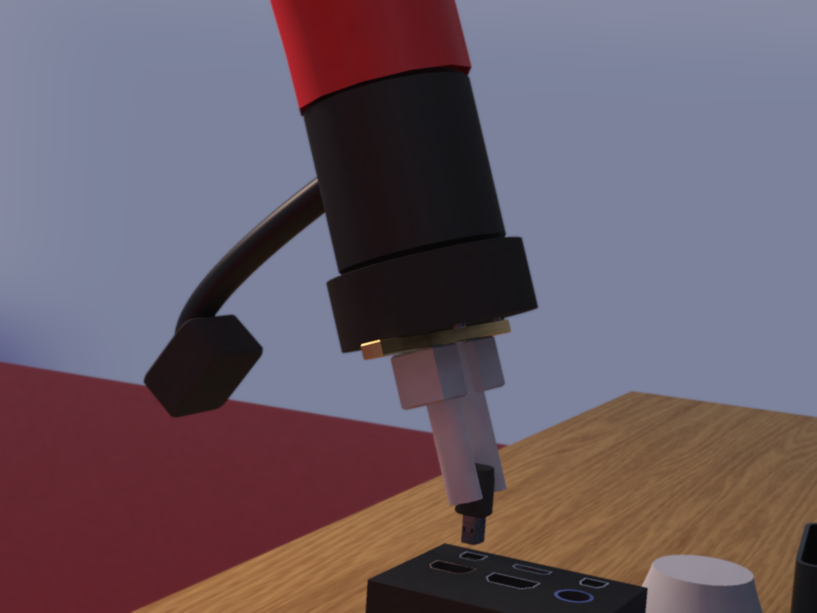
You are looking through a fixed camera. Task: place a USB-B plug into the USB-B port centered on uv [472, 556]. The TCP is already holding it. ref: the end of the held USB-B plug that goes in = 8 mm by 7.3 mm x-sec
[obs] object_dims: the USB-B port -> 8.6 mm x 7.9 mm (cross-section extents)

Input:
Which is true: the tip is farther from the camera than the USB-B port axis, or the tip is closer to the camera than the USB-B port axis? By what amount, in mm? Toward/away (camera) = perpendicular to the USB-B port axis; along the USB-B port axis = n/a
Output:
8.1 mm farther
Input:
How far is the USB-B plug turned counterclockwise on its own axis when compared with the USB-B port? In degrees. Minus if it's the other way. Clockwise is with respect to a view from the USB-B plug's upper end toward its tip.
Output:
-1
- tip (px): (471, 542)
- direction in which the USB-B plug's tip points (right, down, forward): [-0.07, 0.99, 0.11]
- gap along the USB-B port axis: 3.5 mm
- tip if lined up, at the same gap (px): (472, 548)
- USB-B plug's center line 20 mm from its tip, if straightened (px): (474, 493)
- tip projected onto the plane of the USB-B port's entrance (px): (470, 550)
